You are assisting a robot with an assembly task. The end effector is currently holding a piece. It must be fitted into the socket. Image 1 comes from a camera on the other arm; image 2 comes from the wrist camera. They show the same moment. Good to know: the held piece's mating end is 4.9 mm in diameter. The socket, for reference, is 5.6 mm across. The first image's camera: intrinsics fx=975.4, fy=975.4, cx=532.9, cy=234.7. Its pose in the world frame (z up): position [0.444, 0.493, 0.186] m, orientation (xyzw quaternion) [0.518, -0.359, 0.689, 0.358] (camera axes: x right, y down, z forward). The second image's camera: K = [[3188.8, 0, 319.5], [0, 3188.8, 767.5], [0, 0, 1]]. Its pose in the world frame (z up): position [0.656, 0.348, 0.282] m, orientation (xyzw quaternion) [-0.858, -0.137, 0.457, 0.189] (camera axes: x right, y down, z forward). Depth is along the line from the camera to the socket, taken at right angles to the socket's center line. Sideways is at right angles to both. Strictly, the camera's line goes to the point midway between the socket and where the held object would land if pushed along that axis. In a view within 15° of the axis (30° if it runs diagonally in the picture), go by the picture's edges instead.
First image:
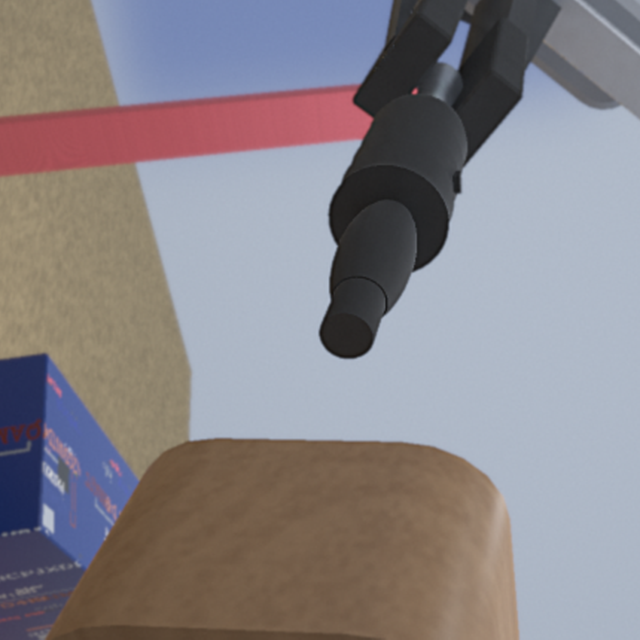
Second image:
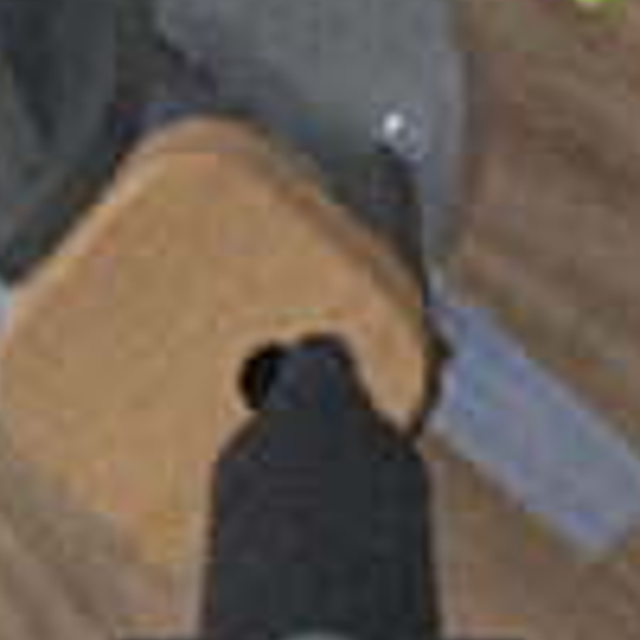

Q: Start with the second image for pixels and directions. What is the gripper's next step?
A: Tilt the piece's rear end 5.9° up in the image, pivoting on its tip. Move the piece 3.1 mm left and 5.3 mm down in the image. Then guide it straight in.
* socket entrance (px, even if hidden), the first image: (284, 538)
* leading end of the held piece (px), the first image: (346, 336)
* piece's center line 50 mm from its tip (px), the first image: (418, 141)
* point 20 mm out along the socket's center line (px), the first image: (349, 372)
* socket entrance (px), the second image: (276, 381)
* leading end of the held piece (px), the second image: (320, 365)
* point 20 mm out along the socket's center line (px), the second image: (273, 453)
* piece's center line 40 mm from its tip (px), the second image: (320, 608)
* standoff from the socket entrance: 17.3 mm
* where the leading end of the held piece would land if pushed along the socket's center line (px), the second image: (319, 308)
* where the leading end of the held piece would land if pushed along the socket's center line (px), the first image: (286, 479)
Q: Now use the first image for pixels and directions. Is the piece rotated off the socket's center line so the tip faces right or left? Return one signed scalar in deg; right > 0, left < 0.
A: +1.4
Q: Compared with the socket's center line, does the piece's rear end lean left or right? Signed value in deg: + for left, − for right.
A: +1.4
